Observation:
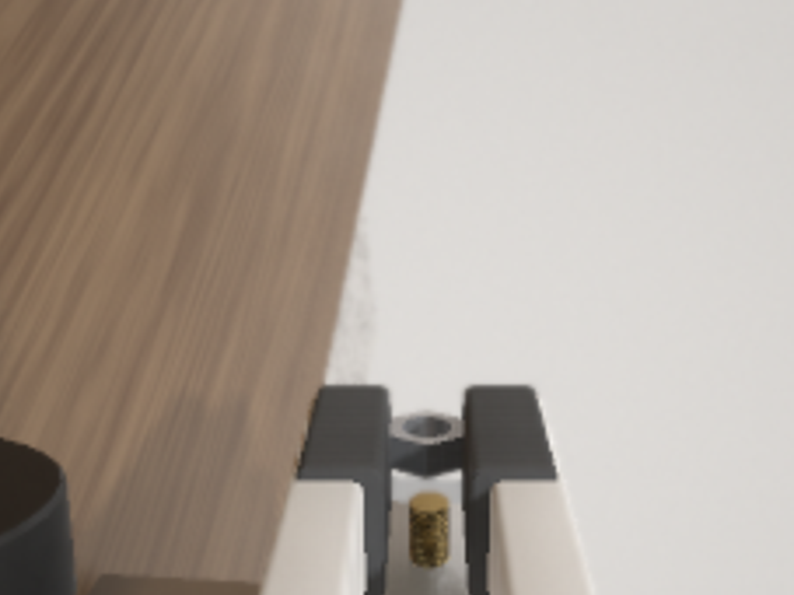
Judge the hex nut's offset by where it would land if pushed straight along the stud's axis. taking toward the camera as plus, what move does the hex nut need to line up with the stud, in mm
-4.1 mm
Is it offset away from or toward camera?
Toward
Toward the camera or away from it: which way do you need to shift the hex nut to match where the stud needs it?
Away
